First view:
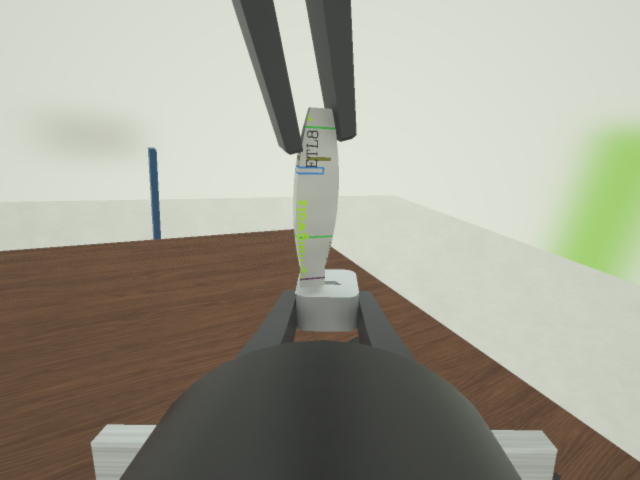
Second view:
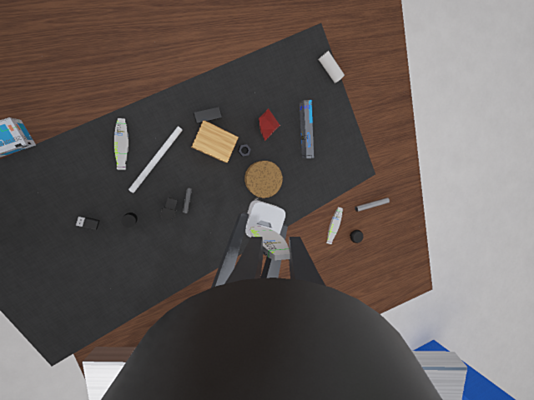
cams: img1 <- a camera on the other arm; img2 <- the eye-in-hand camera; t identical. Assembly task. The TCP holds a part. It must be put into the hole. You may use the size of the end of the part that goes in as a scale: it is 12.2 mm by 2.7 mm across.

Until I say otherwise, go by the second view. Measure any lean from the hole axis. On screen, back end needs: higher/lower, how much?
Higher, 2°
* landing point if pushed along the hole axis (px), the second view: (255, 226)
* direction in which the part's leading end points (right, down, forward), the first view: [-0.06, 0.94, 0.33]
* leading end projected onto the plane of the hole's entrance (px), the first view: (311, 287)
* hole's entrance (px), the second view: (265, 223)
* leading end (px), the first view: (311, 285)
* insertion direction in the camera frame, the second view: [-0.21, -0.09, 0.97]
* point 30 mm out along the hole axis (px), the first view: (327, 223)
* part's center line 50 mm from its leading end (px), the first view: (316, 179)
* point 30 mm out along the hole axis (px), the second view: (272, 231)
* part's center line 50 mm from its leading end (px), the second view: (270, 243)
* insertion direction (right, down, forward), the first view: [-0.01, 0.95, 0.31]
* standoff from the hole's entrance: 1.0 mm
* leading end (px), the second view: (255, 227)
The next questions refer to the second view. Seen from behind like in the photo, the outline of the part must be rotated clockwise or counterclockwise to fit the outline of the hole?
clockwise
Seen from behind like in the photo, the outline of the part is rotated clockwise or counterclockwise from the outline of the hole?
counterclockwise
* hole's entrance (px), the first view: (326, 282)
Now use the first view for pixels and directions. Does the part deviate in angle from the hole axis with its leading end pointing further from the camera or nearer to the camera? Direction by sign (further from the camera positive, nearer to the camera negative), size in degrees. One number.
1
